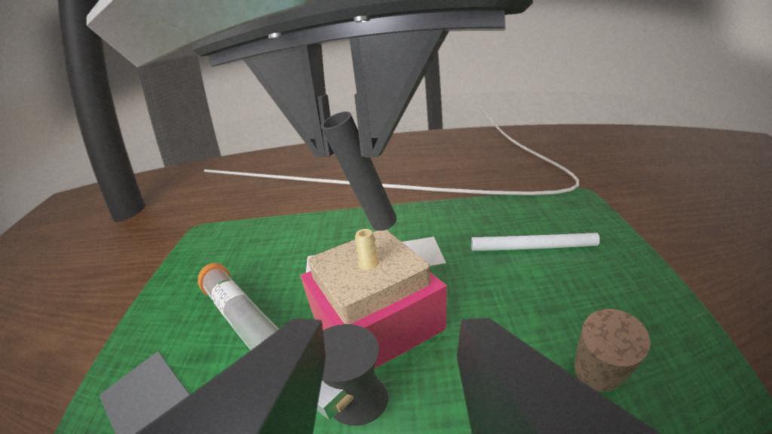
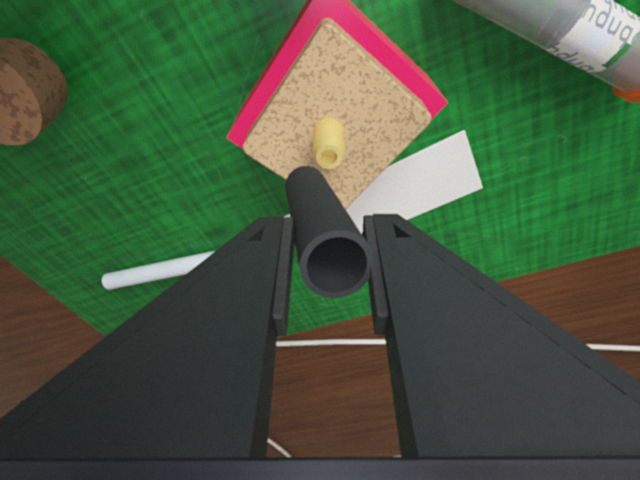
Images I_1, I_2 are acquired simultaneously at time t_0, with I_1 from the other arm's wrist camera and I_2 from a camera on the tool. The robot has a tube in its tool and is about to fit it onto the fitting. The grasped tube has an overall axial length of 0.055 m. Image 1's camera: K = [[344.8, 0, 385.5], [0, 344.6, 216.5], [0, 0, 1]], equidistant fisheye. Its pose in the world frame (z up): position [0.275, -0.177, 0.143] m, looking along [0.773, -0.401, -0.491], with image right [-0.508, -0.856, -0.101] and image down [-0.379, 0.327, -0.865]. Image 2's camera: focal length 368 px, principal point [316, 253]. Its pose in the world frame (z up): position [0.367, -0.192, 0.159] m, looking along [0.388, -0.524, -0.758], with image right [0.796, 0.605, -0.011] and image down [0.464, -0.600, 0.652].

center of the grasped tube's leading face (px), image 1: [384, 221]
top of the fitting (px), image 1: [363, 233]
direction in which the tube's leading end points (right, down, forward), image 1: [0.32, 0.69, 0.64]
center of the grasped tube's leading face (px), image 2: [305, 186]
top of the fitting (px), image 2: [329, 157]
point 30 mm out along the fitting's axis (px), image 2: [331, 217]
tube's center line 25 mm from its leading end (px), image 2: [315, 211]
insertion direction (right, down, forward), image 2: [0.01, -0.65, 0.76]
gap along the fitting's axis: 2.2 mm
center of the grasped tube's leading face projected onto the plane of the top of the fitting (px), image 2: [305, 182]
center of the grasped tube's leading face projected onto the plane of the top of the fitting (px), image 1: [384, 225]
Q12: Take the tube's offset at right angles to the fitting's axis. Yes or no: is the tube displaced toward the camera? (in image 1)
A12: No
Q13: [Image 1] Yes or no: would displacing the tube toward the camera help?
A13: Yes
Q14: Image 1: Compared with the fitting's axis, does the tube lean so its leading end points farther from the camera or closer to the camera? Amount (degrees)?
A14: 12° farther
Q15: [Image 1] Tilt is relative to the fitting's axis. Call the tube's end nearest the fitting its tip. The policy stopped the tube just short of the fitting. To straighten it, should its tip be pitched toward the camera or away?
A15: Its tip should be pitched toward the camera.
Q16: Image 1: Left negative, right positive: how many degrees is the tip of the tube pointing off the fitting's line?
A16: 15°
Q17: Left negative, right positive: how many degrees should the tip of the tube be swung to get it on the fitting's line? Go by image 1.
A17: -15°
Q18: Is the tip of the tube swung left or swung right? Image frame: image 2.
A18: It's swung left.
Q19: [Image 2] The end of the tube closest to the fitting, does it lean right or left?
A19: It leans left.
